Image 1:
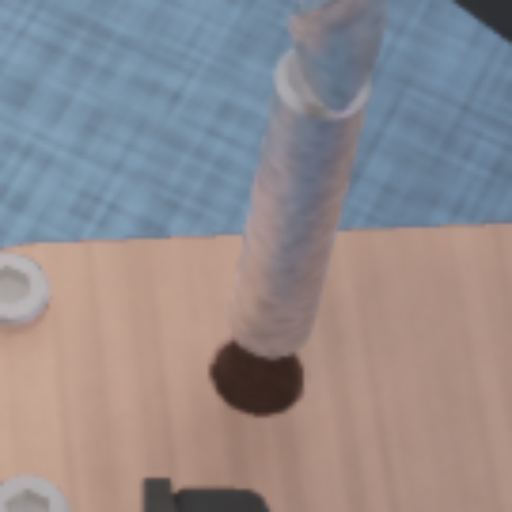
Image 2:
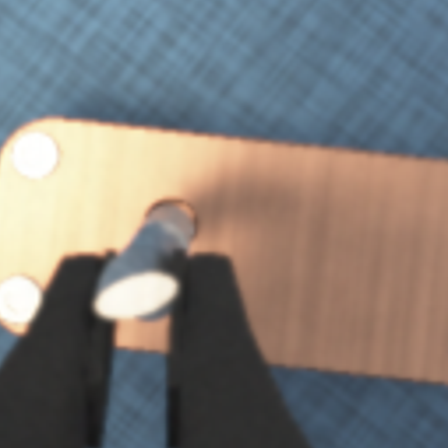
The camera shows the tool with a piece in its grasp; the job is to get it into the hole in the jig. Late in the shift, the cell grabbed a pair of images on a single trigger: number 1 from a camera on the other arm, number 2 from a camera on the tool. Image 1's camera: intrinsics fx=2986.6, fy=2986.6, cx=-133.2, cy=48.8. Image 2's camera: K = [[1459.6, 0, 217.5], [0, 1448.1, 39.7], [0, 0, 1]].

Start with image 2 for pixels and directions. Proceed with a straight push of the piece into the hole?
Yes. It's lined up and straight, so slide it straight in.
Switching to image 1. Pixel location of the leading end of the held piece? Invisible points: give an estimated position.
(269,324)
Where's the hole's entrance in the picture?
(258,372)
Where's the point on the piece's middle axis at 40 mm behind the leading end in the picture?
(335,25)
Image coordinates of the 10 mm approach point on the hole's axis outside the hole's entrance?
(272,309)
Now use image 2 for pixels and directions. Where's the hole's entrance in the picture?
(170,226)
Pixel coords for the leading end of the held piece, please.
(168,229)
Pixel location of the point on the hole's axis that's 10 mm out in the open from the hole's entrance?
(167,231)
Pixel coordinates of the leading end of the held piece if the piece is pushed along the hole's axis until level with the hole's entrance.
(170,225)
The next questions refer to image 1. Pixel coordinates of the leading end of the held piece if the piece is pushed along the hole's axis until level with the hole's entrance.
(259,371)
